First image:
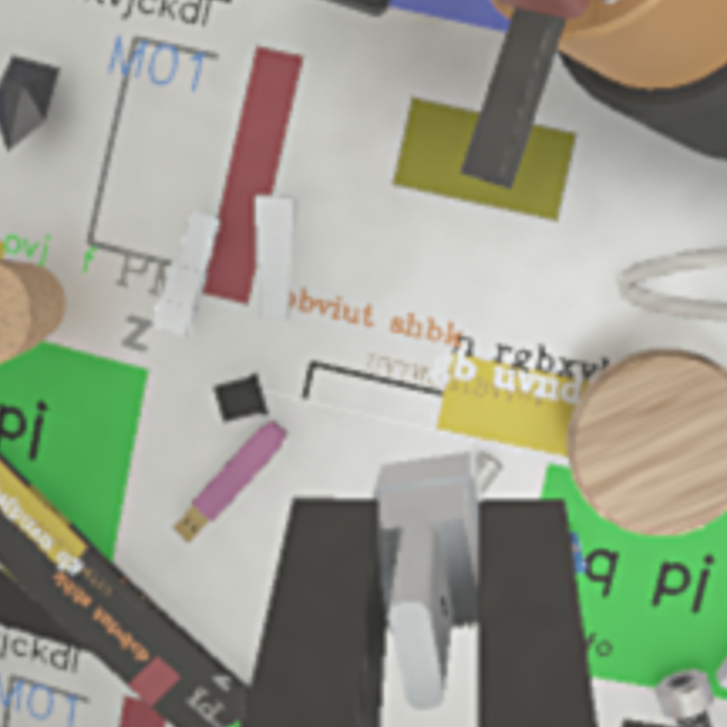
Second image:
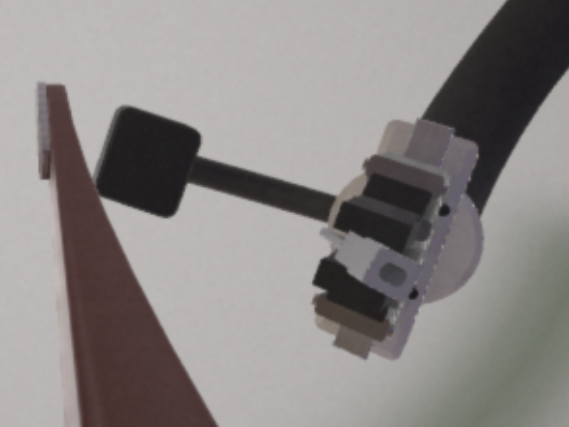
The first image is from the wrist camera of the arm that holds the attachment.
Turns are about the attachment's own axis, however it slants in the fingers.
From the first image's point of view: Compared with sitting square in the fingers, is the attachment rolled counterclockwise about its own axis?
Yes
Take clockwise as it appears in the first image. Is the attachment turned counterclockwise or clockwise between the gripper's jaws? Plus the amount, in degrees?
9° counterclockwise
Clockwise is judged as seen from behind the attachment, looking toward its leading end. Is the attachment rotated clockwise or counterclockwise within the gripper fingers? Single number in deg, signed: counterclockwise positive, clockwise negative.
+9
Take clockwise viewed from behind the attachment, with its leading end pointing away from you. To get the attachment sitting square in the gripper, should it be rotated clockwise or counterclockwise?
Clockwise
